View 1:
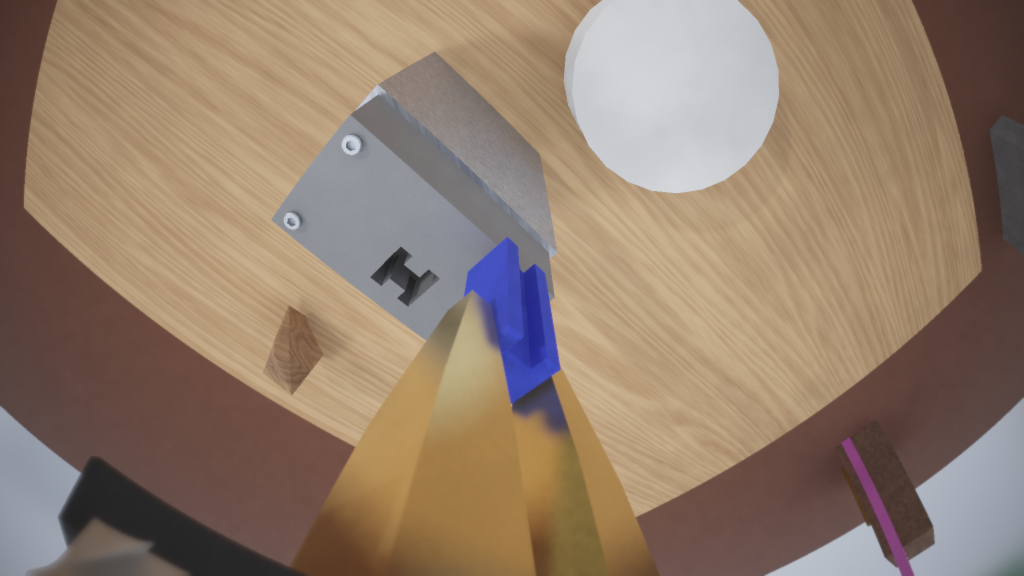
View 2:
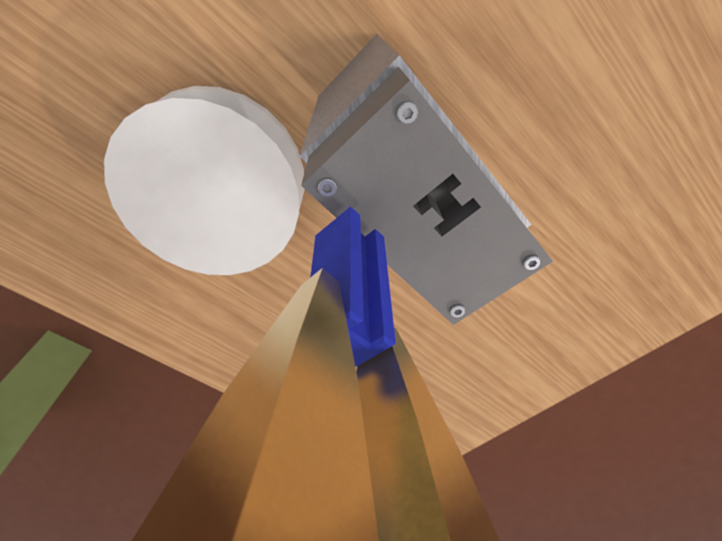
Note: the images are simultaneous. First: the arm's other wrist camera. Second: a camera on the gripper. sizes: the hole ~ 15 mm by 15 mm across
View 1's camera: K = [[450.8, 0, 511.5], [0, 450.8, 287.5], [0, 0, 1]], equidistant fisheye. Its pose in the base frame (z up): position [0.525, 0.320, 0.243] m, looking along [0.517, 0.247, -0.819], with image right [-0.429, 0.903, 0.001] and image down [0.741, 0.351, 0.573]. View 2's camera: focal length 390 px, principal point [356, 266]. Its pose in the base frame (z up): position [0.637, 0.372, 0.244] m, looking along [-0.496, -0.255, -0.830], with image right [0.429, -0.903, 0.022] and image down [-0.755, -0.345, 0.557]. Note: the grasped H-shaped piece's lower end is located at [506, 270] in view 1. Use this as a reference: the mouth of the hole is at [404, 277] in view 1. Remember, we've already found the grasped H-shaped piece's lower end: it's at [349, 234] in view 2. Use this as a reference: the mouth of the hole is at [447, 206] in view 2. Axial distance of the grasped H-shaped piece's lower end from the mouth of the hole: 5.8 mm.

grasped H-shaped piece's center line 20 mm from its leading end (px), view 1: [506, 310]
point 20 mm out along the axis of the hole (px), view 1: [389, 321]
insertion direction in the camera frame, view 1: [0.00, -0.57, 0.82]
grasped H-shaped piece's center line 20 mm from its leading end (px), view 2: [349, 278]
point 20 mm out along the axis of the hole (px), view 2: [463, 239]
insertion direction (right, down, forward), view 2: [-0.02, -0.56, 0.83]
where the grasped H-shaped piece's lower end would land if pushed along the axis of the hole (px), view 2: [349, 225]
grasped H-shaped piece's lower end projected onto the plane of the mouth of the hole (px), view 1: [506, 259]
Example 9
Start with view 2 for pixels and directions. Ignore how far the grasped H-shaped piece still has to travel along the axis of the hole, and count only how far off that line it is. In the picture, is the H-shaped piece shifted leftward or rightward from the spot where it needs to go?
It's shifted leftward.
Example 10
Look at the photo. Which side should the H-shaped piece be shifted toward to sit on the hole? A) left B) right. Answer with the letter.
B
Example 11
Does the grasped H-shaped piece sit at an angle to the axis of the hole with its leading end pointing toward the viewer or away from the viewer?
toward
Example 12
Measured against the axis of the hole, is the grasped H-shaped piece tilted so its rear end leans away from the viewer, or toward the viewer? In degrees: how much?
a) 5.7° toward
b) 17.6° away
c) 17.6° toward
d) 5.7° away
d
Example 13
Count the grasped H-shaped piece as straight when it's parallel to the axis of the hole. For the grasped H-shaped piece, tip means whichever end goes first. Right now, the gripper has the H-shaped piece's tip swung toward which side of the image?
Right
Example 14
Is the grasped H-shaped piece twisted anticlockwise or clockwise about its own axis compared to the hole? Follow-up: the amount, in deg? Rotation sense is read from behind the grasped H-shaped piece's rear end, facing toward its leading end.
0.0°
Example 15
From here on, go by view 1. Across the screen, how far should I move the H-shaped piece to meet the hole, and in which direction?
28 mm to the left
